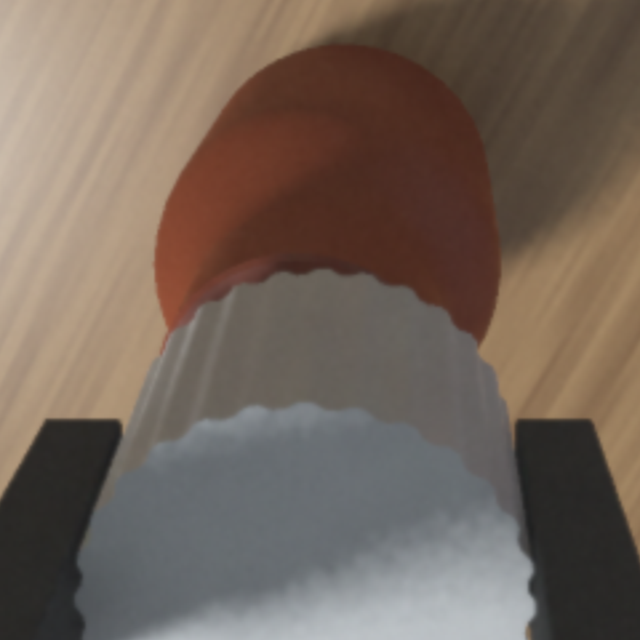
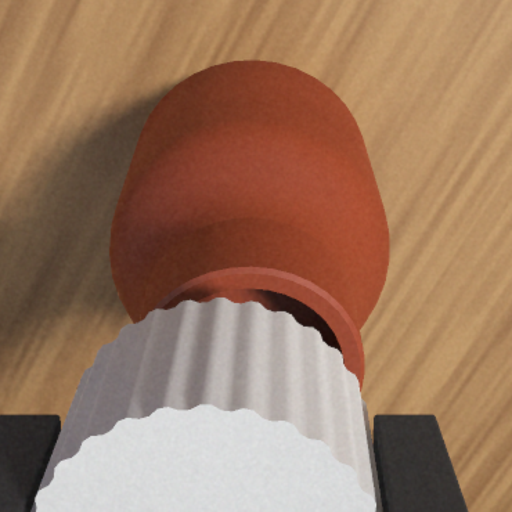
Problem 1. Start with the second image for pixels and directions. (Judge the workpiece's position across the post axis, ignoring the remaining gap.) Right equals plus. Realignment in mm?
4.4 mm
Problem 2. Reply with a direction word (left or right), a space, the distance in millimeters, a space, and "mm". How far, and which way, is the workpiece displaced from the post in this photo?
left 4.4 mm
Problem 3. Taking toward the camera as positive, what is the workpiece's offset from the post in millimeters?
-1.6 mm
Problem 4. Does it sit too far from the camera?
Yes.
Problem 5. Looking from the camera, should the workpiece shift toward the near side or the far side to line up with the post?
Near side
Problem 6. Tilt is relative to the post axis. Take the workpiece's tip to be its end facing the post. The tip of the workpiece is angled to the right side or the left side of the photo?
It is angled to the right side.
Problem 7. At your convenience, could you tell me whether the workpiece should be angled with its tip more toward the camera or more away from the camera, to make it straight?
Toward
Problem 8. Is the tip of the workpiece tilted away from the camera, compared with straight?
Yes
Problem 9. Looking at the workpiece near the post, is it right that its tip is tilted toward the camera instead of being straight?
No
